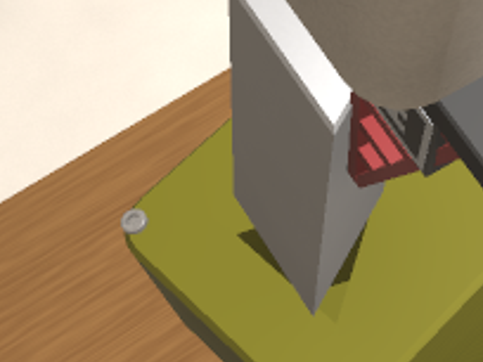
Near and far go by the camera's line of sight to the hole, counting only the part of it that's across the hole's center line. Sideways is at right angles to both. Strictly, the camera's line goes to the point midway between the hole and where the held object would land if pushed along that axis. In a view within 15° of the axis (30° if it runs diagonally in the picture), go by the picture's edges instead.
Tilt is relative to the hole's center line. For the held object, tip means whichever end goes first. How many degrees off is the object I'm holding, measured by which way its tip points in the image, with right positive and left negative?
-12°
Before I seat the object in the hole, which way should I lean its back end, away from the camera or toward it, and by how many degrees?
Away from the camera, by 10 degrees.
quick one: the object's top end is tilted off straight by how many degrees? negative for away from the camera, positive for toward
+10°
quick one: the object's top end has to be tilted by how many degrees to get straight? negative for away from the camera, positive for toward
-10°
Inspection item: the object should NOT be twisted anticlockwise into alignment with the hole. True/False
False
